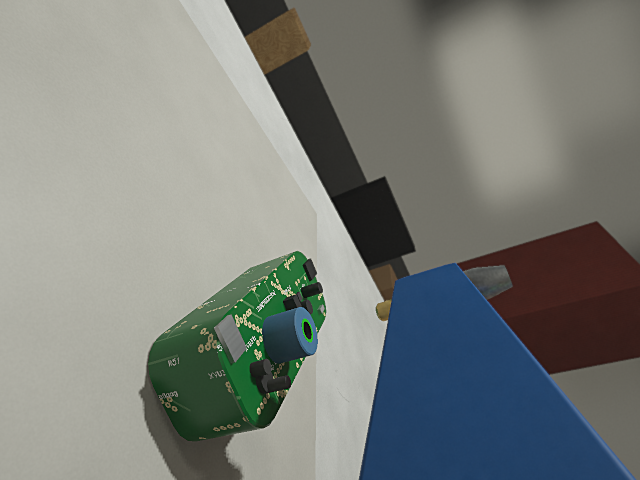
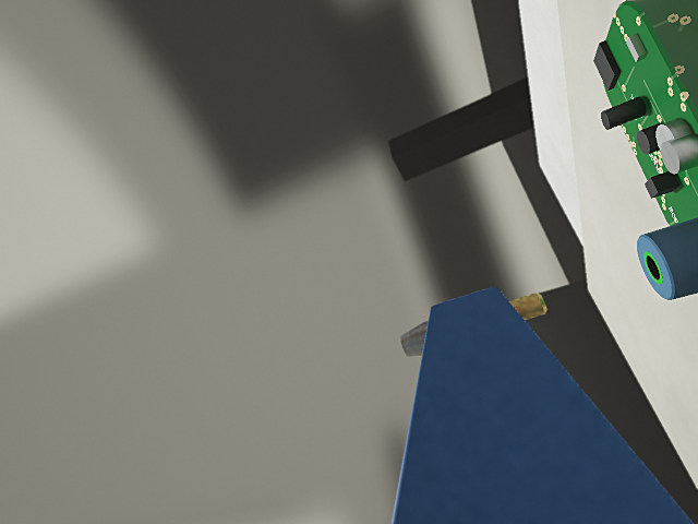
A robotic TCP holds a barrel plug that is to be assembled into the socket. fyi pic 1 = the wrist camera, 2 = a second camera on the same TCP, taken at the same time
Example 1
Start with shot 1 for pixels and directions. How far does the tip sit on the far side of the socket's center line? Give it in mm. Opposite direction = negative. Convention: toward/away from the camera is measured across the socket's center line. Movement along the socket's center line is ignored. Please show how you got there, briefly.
Shot 1: tip at (378, 313), socket at (307, 330)
Shot 2: tip at (543, 302), socket at (653, 267)
Let g be the gap along the axis, d the offset away from shot 1's camera, and s the offset downward in shot 1
s ≈ 0.7 mm
In shot 1 it looks 21.4 mm out along the axis: 0.92 g + 0.4 d = 21.4
In shot 2 it looks 0.8 mm across the axis (down is positive): -0.94 d + 0.34 s = 0.8
Solving: g = 23.5 mm, d = -0.6 mm
So: -0.6
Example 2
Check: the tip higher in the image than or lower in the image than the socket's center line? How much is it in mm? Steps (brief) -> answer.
Tip at (378, 313), socket at (307, 330)
Gap along the axis ≈ 23.6 mm
Pushed straight in, it lands at (307, 332)
Its miss has a component of 2.3 px down in the image
Scale that way ≈ 3.23 px/mm
Offset = 2.3 / 3.23 = 0.7 mm
So: Lower, 0.7 mm
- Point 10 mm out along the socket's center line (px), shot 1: (336, 322)
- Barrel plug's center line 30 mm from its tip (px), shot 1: (483, 283)
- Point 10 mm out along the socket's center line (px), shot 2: (604, 281)
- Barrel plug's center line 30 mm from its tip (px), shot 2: (426, 339)
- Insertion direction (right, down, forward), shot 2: [0.89, -0.32, -0.33]
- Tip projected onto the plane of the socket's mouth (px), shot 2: (655, 270)
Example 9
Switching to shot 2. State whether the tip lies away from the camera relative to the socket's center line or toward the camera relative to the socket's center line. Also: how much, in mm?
Toward, 0.5 mm
